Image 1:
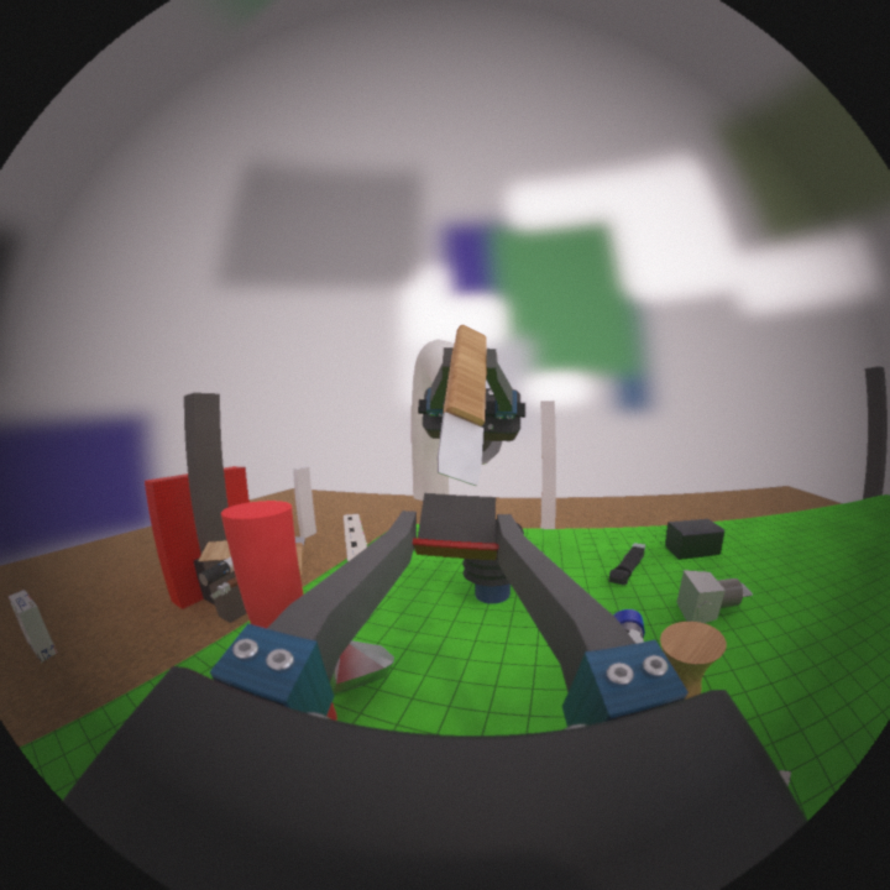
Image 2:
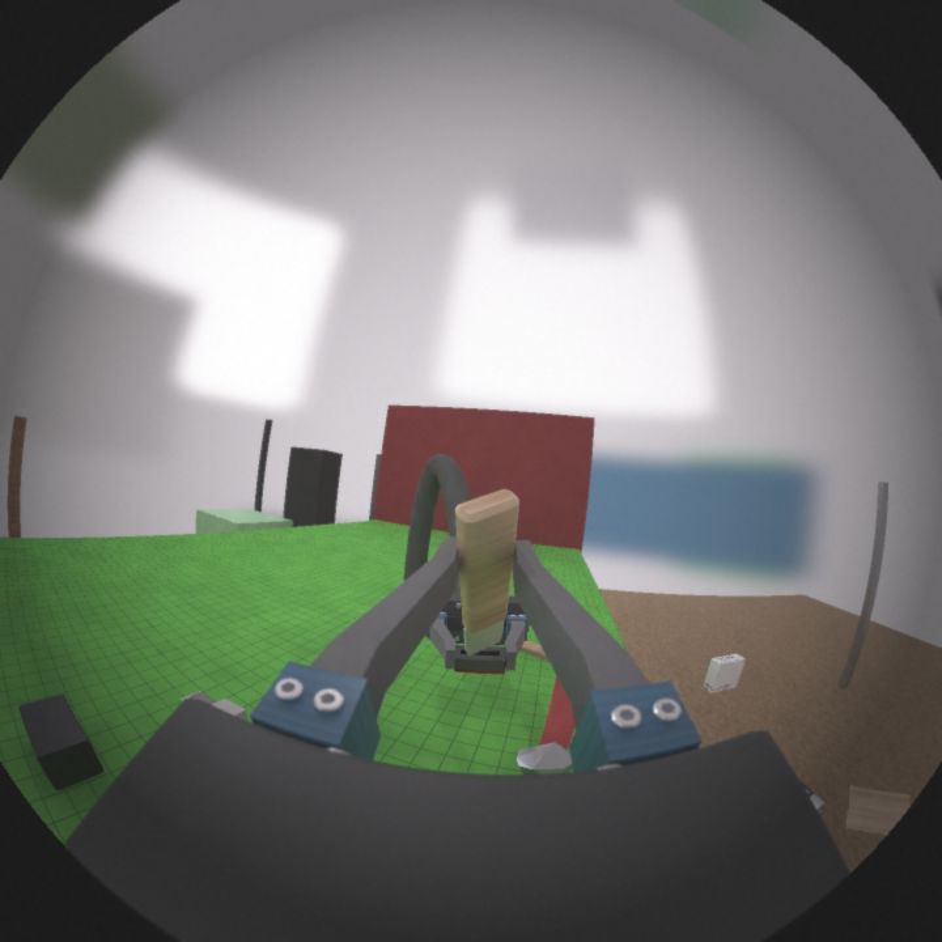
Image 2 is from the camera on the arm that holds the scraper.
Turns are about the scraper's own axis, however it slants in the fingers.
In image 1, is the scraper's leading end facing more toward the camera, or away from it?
Toward

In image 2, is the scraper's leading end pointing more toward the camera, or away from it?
Away

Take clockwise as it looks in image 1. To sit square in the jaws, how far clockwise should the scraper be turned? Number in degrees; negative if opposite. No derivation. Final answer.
-30.7

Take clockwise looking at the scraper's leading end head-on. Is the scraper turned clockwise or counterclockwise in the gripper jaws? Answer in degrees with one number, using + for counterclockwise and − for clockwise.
-30.7

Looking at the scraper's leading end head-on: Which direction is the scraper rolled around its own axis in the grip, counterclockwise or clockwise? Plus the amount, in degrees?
30.7° clockwise
